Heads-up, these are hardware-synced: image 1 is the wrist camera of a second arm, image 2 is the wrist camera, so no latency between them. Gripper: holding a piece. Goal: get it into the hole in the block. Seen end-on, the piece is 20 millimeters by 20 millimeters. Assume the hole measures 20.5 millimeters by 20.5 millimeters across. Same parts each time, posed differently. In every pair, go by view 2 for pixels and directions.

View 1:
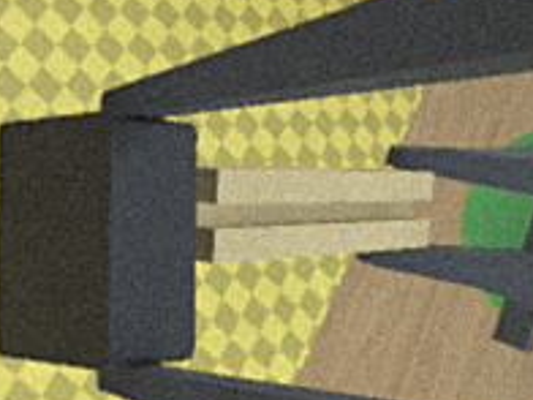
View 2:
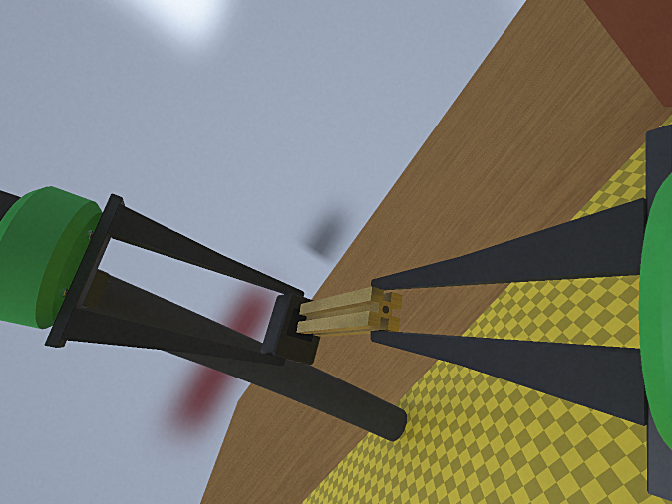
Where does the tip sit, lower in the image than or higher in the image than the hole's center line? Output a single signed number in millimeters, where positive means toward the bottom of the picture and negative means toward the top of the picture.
-3.1
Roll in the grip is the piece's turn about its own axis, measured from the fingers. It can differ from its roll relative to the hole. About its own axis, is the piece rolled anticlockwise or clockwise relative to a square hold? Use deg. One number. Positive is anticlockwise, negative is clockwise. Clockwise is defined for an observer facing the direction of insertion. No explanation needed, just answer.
-11
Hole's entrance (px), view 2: (302, 324)
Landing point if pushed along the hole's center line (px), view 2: (304, 320)

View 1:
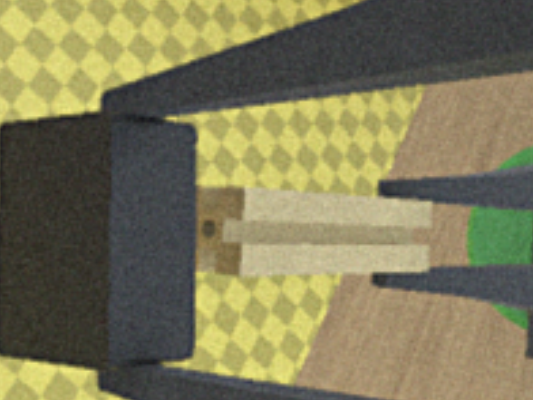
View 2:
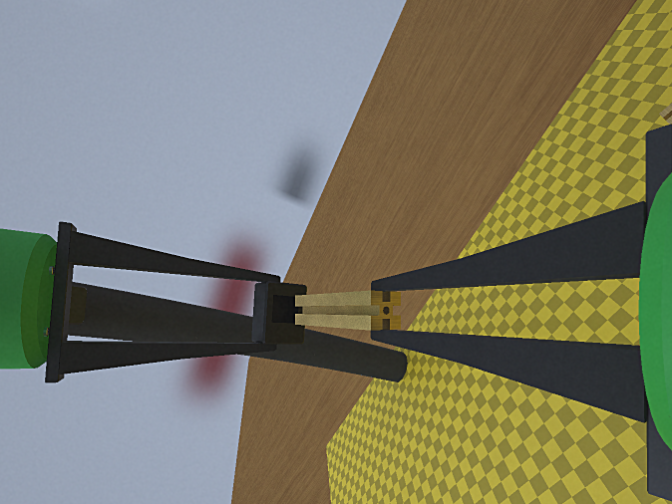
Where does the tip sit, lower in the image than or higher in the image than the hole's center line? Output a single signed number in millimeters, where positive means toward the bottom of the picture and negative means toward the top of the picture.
+0.5
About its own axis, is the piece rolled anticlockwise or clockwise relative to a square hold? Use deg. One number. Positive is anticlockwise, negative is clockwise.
0
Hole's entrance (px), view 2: (285, 309)
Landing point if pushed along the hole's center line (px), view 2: (292, 310)

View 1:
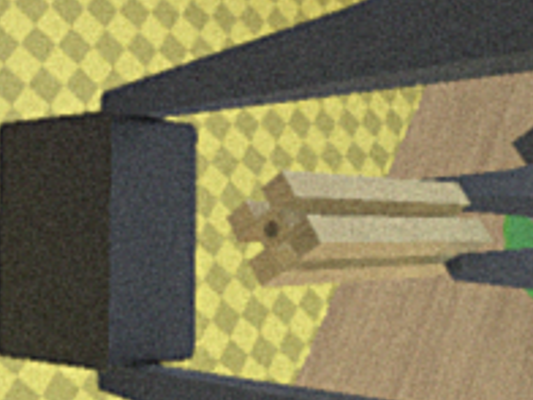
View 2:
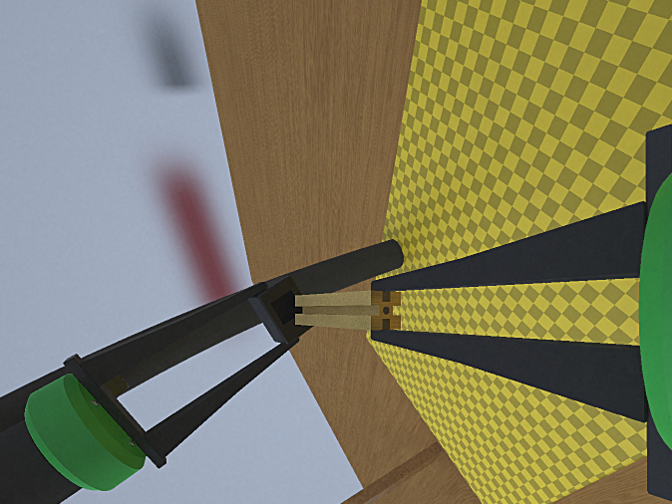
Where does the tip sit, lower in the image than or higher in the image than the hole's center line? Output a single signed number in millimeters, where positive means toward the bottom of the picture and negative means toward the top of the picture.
+1.8
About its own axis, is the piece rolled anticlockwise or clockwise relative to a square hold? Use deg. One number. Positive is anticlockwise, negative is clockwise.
0
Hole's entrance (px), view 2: (287, 307)
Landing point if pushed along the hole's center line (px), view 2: (284, 309)

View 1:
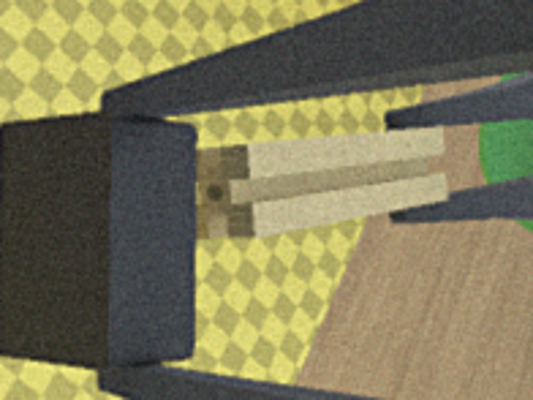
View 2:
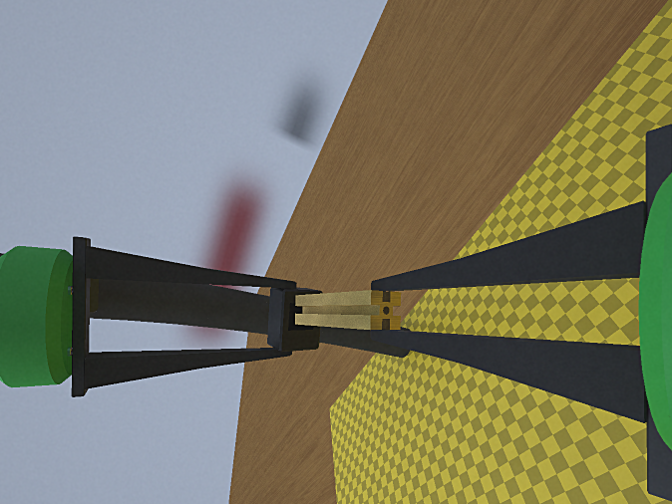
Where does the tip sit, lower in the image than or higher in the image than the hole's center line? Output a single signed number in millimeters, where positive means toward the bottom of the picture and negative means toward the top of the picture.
-6.0
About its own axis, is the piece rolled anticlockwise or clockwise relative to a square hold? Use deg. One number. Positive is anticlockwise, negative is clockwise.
-1
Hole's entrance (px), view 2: (301, 316)
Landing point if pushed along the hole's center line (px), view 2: (297, 306)
